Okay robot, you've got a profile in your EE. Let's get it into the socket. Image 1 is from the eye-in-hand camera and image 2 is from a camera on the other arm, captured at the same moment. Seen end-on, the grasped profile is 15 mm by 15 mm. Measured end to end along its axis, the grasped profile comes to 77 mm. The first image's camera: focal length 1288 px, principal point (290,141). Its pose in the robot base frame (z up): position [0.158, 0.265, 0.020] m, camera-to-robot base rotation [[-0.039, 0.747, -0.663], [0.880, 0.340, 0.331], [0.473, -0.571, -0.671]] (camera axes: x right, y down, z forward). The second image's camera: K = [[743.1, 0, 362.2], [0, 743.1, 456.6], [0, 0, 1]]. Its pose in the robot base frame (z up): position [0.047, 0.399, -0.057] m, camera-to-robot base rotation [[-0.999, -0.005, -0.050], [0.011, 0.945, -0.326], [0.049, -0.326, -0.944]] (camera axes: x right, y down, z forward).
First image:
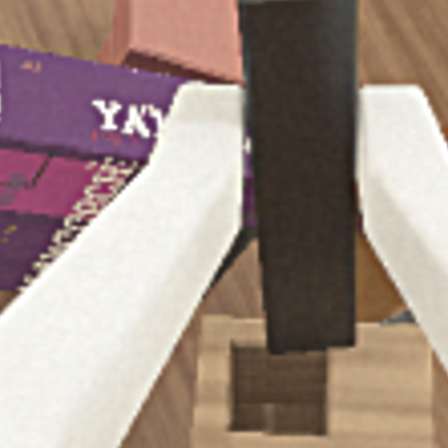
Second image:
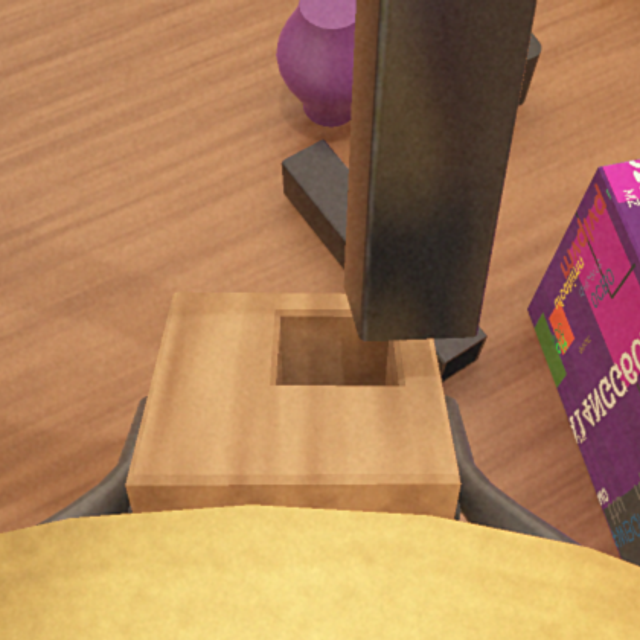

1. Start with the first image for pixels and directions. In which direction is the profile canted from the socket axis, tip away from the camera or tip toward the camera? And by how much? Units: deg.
toward, 1°
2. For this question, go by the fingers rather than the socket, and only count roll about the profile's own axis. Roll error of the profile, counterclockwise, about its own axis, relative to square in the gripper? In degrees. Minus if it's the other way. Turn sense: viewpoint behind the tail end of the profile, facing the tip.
5
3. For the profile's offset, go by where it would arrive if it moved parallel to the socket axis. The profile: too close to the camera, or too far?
Too far
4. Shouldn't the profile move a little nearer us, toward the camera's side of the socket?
Yes
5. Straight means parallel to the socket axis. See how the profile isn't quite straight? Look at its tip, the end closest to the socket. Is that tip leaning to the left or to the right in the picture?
Right
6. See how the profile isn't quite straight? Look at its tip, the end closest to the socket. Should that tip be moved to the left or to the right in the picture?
Left
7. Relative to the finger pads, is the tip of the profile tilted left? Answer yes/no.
no
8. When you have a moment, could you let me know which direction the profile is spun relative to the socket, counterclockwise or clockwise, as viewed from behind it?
Counterclockwise
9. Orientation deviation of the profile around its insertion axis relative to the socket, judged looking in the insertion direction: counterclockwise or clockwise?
counterclockwise
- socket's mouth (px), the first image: (280,387)
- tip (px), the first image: (308,314)
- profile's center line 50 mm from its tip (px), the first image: (299,107)
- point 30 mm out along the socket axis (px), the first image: (285,284)
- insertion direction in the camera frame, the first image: [-0.03, 0.66, 0.75]
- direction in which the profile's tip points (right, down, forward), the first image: [0.04, 0.68, 0.73]
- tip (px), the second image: (407,308)
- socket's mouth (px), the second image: (336,345)
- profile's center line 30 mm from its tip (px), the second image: (435,51)
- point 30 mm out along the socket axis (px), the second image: (340,128)
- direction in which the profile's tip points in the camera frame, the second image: [-0.06, 0.76, 0.65]
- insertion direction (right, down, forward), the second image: [-0.04, 0.71, 0.70]
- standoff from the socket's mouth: 9 mm
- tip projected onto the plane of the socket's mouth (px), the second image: (402,363)
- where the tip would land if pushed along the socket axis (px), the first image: (306,342)
